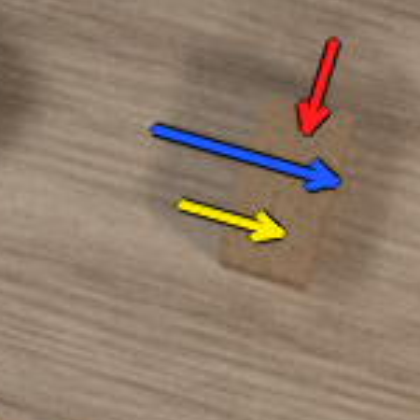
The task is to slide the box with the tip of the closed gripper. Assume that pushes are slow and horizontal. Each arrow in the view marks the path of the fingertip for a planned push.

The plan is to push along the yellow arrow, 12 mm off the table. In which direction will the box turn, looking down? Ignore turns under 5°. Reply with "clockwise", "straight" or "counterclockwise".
counterclockwise
